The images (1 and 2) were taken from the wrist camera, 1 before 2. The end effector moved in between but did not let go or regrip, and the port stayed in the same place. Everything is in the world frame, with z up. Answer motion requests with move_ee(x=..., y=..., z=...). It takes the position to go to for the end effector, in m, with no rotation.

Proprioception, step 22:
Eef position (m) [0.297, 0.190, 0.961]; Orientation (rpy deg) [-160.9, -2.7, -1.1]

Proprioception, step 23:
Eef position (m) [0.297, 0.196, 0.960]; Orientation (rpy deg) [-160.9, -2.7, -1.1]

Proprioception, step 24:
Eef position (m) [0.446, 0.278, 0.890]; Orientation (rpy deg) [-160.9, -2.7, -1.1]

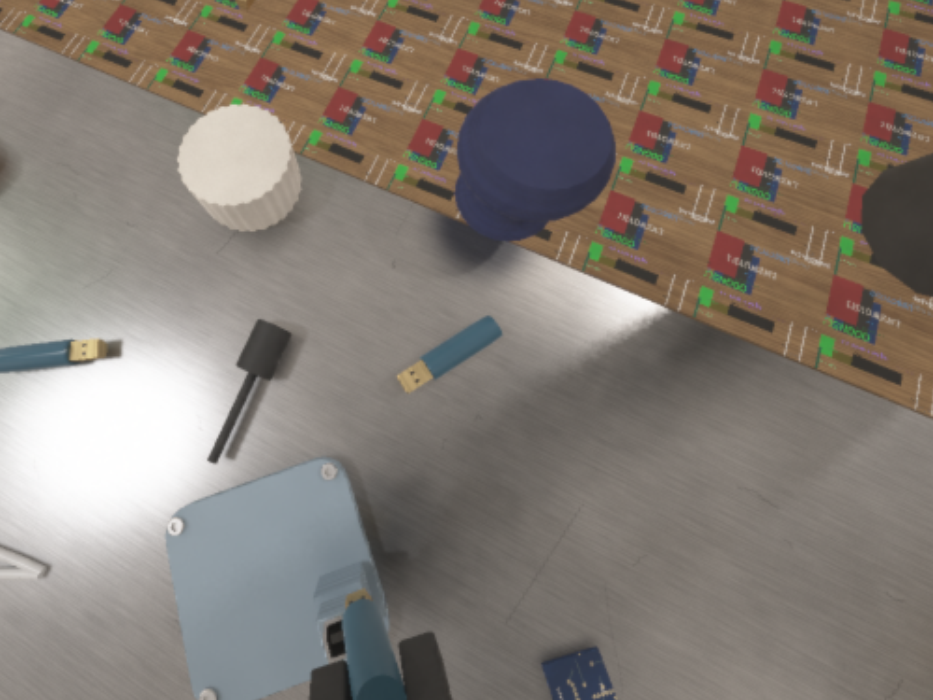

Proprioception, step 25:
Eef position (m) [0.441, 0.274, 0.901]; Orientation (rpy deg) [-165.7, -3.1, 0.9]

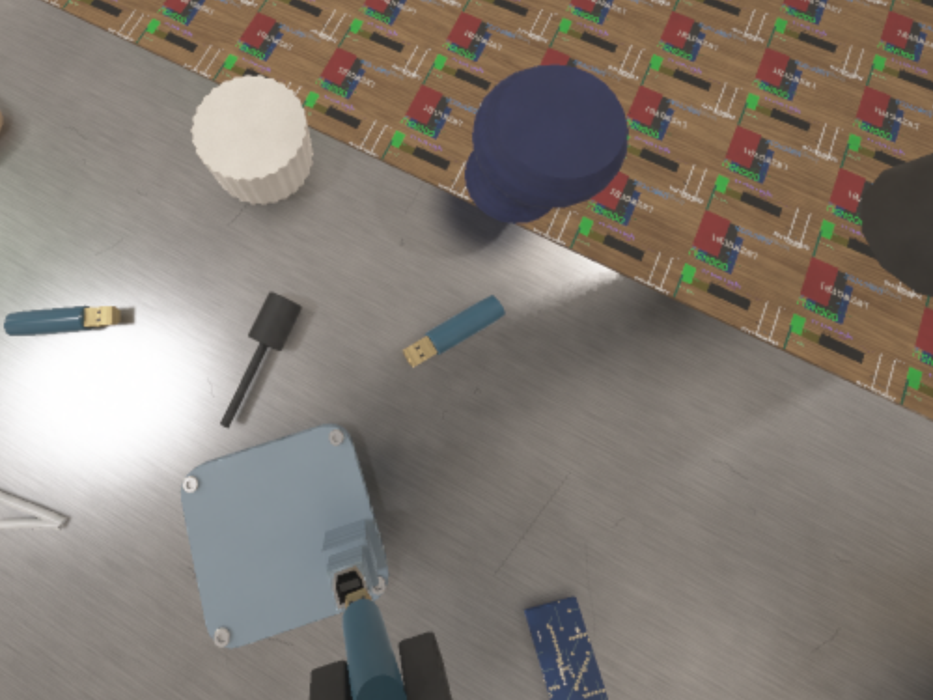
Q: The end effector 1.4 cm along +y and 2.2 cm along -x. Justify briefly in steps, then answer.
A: Now at [0.441, 0.274, 0.901]
Move by [-0.022, 0.014, 0.000]
x: 0.441 - 0.022 = 0.419
y: 0.274 + 0.014 = 0.288
z: 0.901 + 0.000 = 0.901
Answer: move_ee(x=0.419, y=0.288, z=0.901)
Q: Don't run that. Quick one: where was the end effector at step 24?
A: [0.446, 0.278, 0.890]
